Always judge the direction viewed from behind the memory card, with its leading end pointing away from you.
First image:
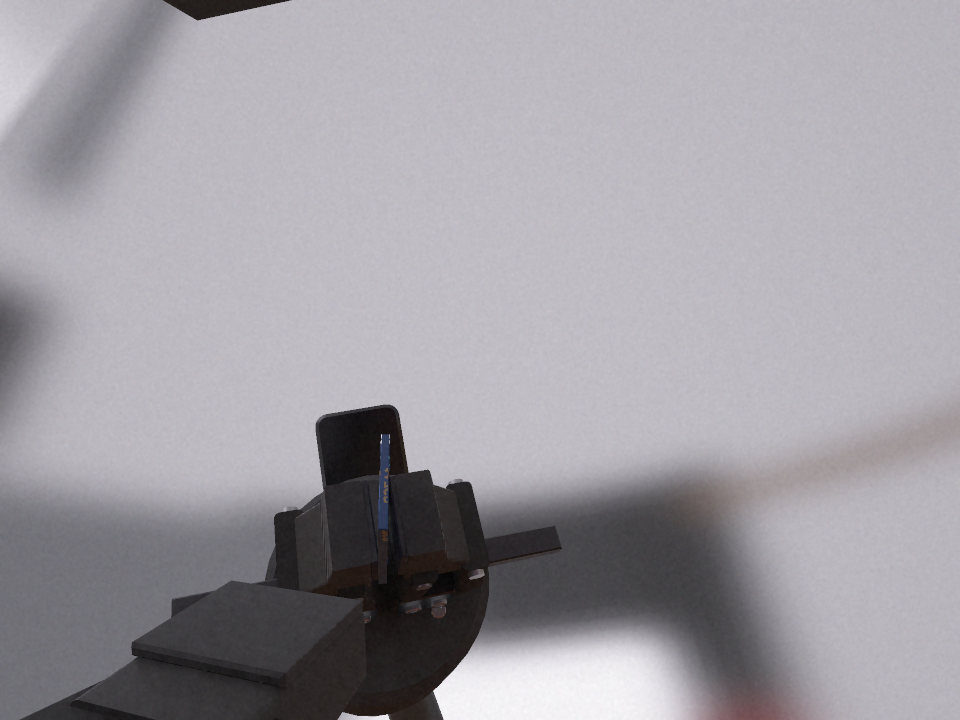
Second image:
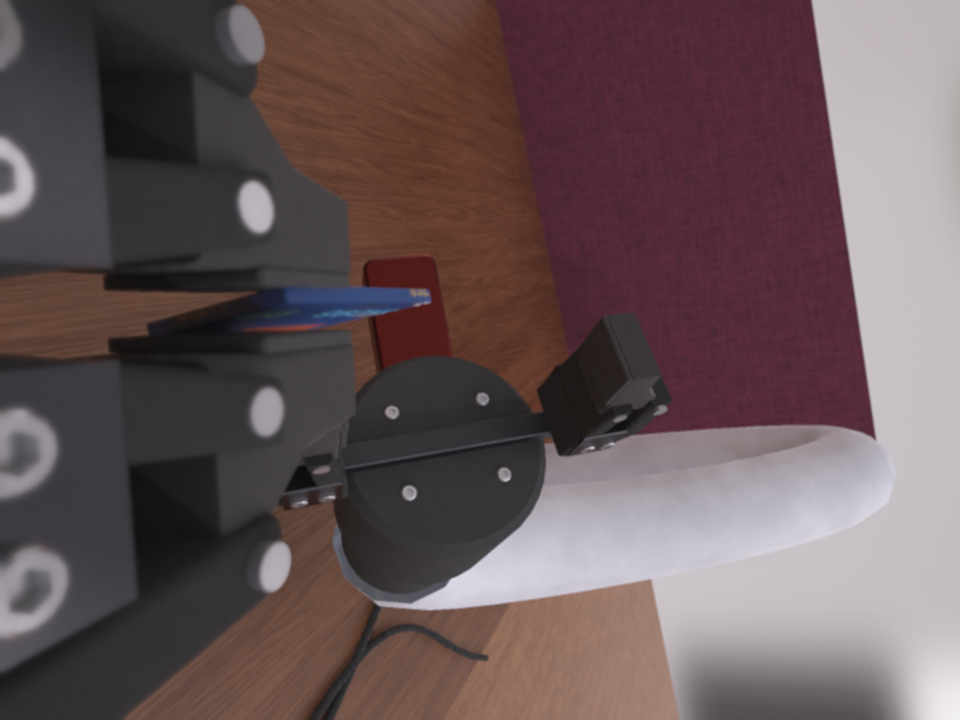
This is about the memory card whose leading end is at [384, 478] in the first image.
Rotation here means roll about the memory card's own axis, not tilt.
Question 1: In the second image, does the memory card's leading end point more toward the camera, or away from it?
Away

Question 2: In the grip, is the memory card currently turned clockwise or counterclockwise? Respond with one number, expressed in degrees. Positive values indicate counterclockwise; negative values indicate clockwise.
10
